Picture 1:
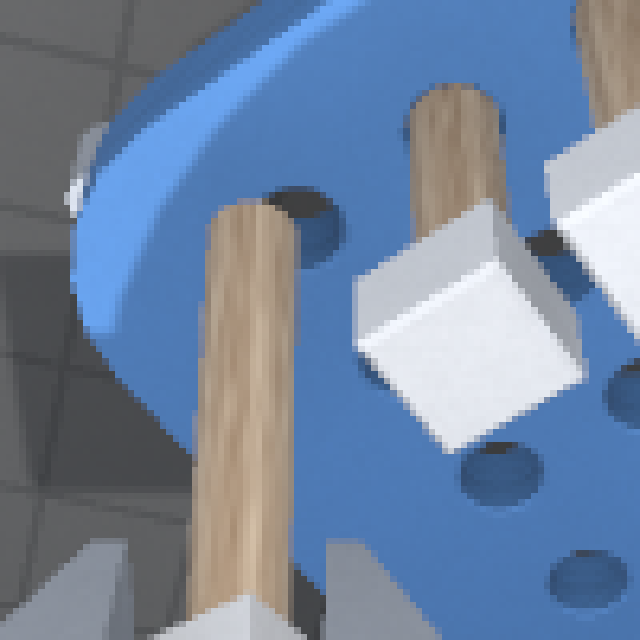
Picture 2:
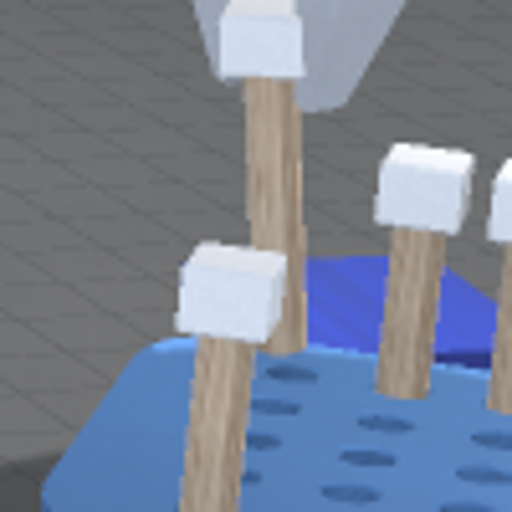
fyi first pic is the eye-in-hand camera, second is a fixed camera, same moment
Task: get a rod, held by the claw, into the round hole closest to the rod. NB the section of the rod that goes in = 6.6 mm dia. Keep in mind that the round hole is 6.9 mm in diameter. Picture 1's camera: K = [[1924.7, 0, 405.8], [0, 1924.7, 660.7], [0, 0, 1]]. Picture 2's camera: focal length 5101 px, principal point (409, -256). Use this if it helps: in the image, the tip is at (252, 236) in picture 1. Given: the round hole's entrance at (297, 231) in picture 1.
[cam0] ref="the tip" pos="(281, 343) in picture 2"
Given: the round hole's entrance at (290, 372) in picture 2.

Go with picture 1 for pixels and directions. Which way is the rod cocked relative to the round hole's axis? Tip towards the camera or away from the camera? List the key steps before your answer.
Tip at (252, 236)
30 mm back along its center line: (240, 558)
If it were straight, that would be at (232, 487)
The difference has a component of 76.5 px away from the camera
At about 12.52 px/mm, that's 76.5 / 12.52 = 6.1 mm
Its back end leans asin(6.1 / 30) = 12° that way, so its tip points towards the camera
=> towards
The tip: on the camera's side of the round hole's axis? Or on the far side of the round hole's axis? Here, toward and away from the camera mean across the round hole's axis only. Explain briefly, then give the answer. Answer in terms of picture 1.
Picture 1: tip at (252, 236), round hole at (297, 231)
Picture 2: tip at (281, 343), round hole at (290, 372)
Let g be the gap along the axis, d the offset away from picture 1's camera, and s the offset to the right in picture 1
s ≈ -3.3 mm
In picture 1 it looks 0.5 mm out along the axis: 0.5 g + 0.87 d + 0.02 s = 0.5
In picture 2 it looks 3.4 mm out along the axis: 0.96 g - 0.2 d - 0.22 s = 3.4
Solving: g = 2.6 mm, d = -0.8 mm
=> camera's side
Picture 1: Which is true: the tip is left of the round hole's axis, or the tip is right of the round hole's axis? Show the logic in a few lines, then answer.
Tip at (252, 236), round hole at (297, 231)
Gap along the axis ≈ 2.7 mm
Pushed straight in, it lands at (254, 218)
Its miss has a component of 44.1 px left
Scale that way ≈ 13.54 px/mm
Offset = 44.1 / 13.54 = 3.3 mm
=> left
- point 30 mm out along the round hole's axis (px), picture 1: (285, 475)
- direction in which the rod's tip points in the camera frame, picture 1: [-0.02, -0.81, 0.58]
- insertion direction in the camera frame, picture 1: [-0.02, -0.68, 0.74]
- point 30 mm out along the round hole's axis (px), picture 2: (316, 139)
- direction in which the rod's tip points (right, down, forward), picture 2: [0.03, 0.95, 0.32]
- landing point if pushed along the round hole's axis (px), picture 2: (279, 364)
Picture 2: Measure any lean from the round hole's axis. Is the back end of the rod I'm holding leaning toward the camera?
Yes.
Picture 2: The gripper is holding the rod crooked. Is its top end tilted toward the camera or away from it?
toward
